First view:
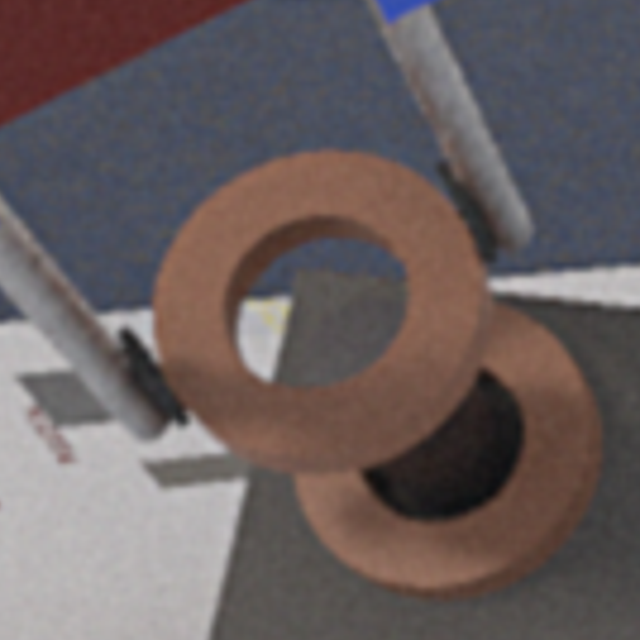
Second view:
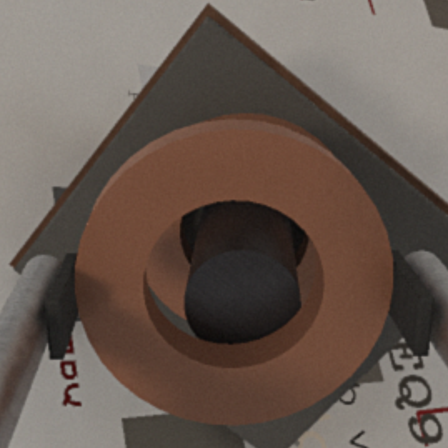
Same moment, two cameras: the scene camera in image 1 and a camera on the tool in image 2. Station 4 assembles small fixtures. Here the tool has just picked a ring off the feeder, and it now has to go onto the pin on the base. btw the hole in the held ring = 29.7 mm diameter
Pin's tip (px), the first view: (367, 360)
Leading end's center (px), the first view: (330, 322)
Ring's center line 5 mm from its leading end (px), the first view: (322, 310)
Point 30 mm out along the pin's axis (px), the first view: (306, 294)
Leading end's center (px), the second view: (230, 267)
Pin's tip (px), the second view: (242, 305)
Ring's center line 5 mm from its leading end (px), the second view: (232, 278)
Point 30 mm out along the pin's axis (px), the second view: (239, 388)
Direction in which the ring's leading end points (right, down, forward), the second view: [0.01, -0.34, 0.94]
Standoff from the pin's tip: 0.21 cm
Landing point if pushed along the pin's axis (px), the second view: (230, 263)
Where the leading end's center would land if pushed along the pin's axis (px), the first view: (334, 327)

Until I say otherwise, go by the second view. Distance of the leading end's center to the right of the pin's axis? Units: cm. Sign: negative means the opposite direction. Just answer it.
-0.23

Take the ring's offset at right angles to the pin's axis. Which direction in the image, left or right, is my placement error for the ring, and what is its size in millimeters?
Left, 2.3 mm

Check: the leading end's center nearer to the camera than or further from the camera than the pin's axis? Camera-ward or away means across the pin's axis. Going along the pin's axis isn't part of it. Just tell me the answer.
Nearer

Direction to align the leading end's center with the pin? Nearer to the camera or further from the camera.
Further

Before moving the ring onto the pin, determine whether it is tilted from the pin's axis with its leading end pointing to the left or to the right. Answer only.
Left
